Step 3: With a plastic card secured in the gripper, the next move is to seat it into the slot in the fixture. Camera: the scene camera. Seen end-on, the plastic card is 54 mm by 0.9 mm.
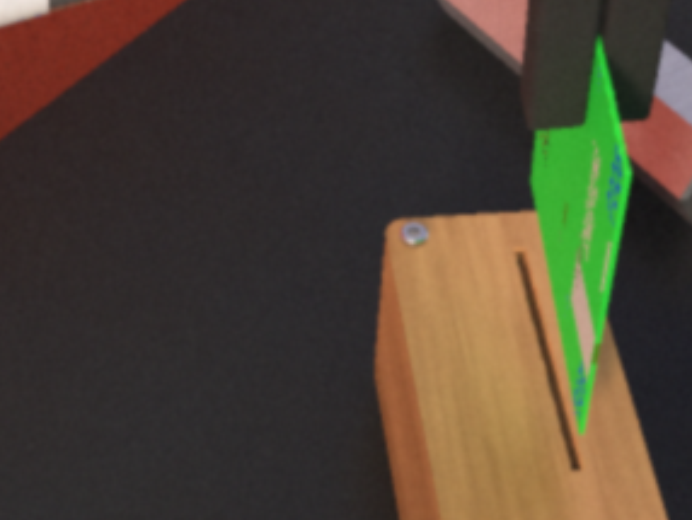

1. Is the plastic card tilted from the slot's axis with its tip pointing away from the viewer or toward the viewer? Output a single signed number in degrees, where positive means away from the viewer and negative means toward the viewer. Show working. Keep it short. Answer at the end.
Tip at (556, 302)
50 mm back along its center line: (576, 154)
If it were straight, that would be at (591, 104)
The difference has a component of 46.3 px toward the viewer
At about 4.0 px/mm, that's 46.3 / 4.0 = 11.6 mm
Its upper end leans asin(11.6 / 50) = 13° that way, so its tip points away from the viewer
Answer: 13

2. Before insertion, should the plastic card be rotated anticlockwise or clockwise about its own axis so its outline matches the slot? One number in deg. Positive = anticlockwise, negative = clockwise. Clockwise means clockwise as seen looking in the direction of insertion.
1

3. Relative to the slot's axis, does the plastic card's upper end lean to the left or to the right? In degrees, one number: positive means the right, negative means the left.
-1

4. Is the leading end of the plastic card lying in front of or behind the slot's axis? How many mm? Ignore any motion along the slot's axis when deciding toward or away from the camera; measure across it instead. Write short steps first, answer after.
Tip at (556, 302), slot at (546, 353)
Gap along the axis ≈ 14.3 mm
Pushed straight in, it lands at (547, 352)
Its miss has a component of 0.6 px away from the viewer
Scale that way ≈ 3.93 px/mm
Offset = 0.6 / 3.93 = 0.2 mm
Answer: Behind, 0.2 mm
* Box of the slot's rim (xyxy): [516, 251, 580, 465]
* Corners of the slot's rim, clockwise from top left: (516, 252), (524, 251), (580, 465), (571, 465)
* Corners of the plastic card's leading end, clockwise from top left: (532, 188), (536, 187), (582, 427), (577, 427)
